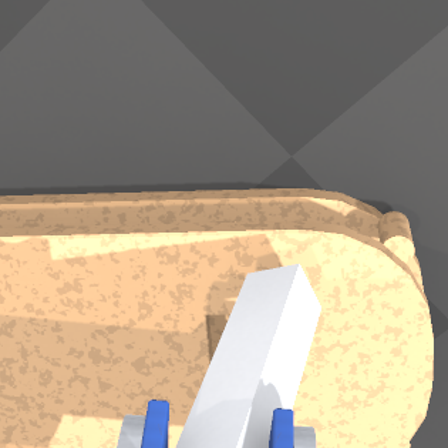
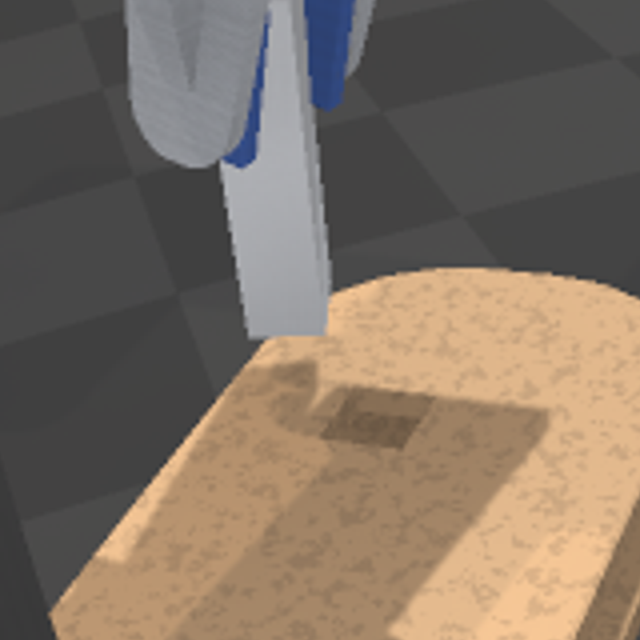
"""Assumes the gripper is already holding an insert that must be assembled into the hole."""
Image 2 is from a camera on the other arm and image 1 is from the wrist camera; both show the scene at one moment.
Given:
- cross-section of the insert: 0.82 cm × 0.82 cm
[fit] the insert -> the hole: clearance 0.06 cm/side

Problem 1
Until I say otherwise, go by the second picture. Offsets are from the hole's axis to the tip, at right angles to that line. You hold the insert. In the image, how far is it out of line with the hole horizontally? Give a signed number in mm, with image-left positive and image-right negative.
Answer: +6.8 mm
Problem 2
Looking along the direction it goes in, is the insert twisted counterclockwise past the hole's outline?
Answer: Yes.
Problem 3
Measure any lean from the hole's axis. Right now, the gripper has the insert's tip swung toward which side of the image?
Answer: Left
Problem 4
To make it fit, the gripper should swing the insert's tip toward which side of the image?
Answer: Right
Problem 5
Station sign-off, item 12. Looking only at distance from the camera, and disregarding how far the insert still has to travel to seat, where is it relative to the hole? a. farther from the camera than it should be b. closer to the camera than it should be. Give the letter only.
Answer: a
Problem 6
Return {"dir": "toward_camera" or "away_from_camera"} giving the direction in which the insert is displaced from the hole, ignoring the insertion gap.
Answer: {"dir": "away_from_camera"}
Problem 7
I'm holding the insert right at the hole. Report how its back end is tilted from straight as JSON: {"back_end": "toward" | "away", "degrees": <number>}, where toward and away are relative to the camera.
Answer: {"back_end": "toward", "degrees": 15}
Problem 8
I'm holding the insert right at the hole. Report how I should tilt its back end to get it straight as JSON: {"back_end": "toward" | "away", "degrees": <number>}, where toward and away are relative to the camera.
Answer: {"back_end": "away", "degrees": 15}
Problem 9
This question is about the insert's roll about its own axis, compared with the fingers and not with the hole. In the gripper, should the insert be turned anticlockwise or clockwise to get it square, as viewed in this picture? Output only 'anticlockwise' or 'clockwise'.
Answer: clockwise
